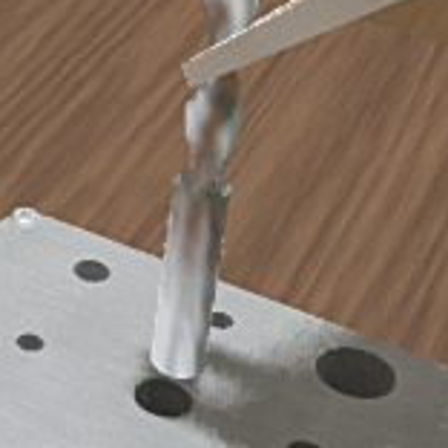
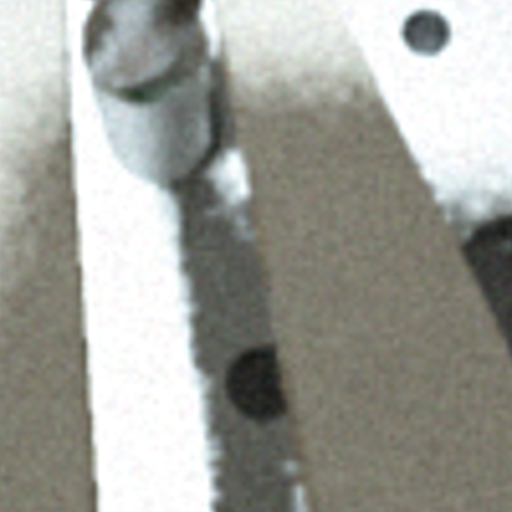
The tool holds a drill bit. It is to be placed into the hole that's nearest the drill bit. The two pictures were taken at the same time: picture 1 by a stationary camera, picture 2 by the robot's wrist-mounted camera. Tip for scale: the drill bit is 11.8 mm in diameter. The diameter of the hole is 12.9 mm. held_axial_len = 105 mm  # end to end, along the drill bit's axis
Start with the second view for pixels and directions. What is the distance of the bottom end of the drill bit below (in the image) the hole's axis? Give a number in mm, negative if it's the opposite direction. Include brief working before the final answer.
Leading end at x=155, y=135, hole at x=170, y=123
Gap along the axis ≈ 11.7 mm
Pushed straight in, it lands at x=158, y=153
Its miss has a component of 29.8 px toward the bottom of the picture
Scale that way ≈ 8.21 px/mm
Offset = 29.8 / 8.21 = 3.6 mm
Answer: 3.6
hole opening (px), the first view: x=163, y=397
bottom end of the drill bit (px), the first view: x=177, y=364
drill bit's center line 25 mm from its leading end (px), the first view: x=190, y=268
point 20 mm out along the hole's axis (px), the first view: x=173, y=322
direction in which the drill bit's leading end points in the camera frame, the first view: [-0.05, 0.91, 0.40]
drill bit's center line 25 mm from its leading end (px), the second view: x=149, y=89
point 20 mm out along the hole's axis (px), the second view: x=167, y=89
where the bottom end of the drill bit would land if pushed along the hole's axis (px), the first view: x=171, y=408
